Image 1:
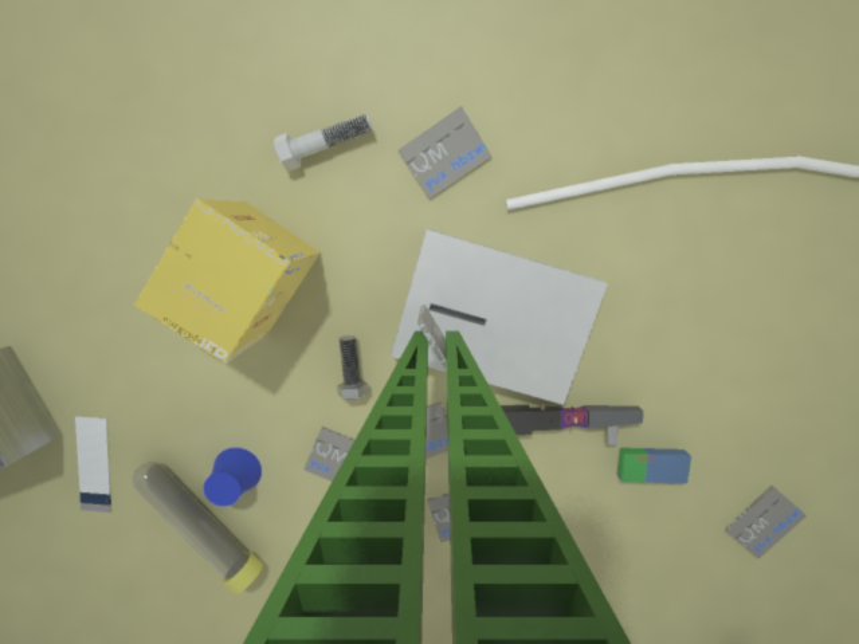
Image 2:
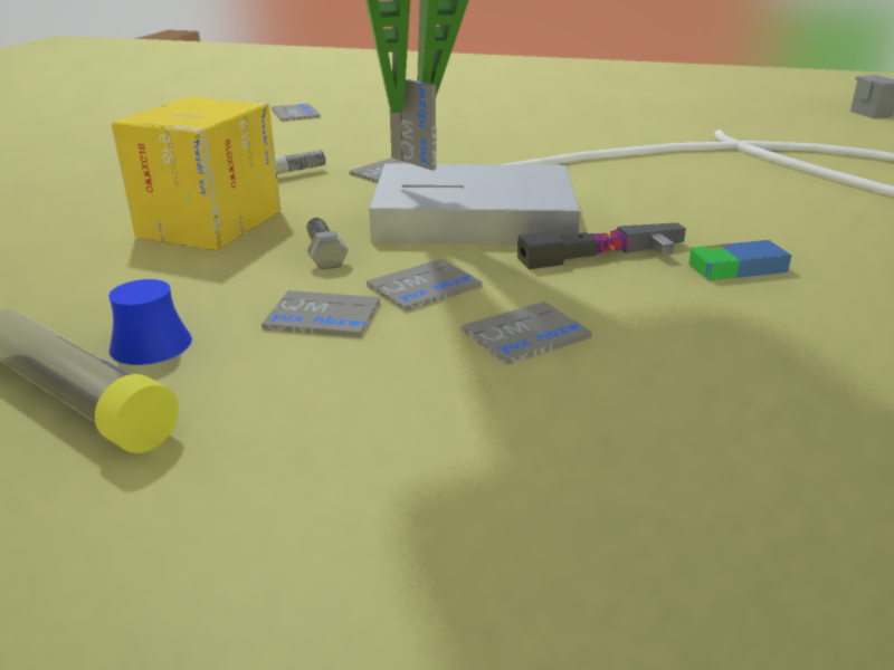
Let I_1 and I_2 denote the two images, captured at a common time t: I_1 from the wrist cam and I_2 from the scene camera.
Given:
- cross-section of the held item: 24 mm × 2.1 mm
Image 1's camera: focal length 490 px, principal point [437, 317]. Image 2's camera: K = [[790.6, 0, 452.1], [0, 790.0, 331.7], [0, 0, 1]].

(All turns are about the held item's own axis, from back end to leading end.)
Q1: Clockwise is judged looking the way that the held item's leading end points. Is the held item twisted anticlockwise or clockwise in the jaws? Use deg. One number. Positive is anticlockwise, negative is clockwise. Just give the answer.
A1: 30
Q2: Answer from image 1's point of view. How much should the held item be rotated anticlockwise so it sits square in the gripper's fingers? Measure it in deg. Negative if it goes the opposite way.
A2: -30
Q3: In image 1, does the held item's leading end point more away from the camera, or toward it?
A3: Away
